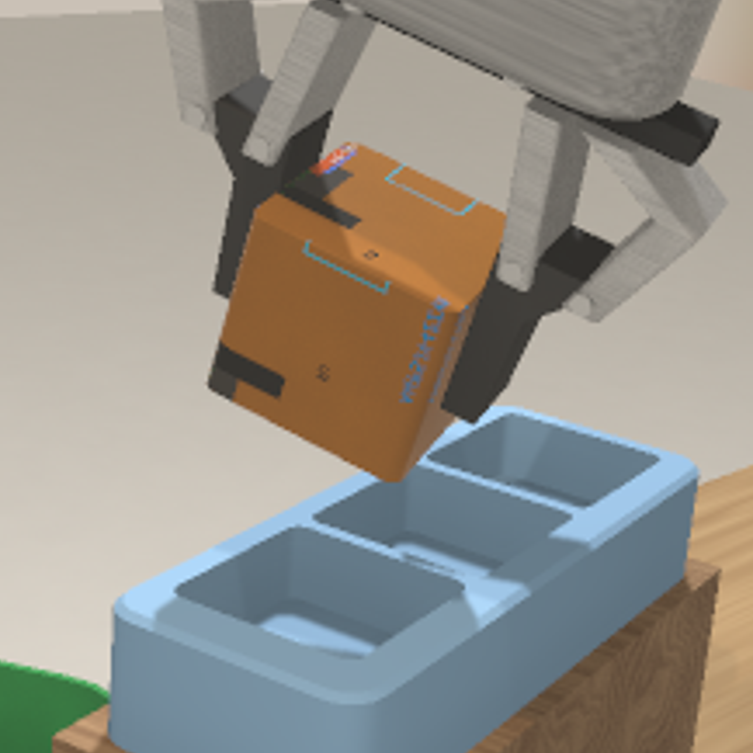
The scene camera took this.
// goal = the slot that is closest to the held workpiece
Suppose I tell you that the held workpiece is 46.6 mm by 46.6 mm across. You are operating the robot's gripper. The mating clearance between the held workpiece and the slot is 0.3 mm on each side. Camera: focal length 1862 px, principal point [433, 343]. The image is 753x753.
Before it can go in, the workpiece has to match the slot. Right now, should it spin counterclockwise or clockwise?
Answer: clockwise
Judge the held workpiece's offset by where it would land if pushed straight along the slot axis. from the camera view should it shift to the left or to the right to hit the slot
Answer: to the left
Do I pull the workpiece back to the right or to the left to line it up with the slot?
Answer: left
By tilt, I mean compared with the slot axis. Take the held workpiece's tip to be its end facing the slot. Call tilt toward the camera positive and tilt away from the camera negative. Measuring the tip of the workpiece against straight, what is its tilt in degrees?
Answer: -14.7°
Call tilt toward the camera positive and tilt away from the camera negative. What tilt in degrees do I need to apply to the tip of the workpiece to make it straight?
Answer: +14.7°
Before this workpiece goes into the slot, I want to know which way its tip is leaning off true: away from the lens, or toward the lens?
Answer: Away from the lens
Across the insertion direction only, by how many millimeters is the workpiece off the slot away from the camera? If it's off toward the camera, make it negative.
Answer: +16 mm
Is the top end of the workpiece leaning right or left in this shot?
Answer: Right.
